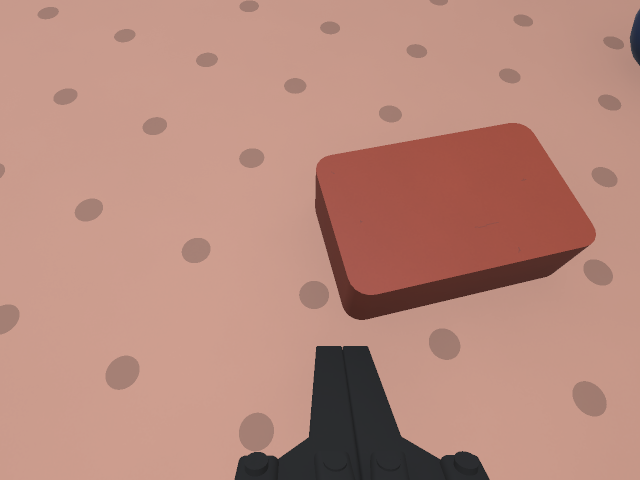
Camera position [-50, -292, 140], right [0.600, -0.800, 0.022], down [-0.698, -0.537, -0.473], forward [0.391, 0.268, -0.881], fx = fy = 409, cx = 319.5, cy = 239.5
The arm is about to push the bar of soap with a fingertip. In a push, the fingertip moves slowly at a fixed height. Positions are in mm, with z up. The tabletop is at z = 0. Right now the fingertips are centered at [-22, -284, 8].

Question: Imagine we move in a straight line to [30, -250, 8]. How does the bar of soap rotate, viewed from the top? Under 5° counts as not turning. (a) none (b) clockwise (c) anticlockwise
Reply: b

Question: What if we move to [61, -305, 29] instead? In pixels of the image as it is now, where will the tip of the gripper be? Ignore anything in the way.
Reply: [541, 184]

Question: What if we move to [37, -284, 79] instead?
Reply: [520, 73]

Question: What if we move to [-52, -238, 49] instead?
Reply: [118, 306]

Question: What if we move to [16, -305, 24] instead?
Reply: [476, 292]
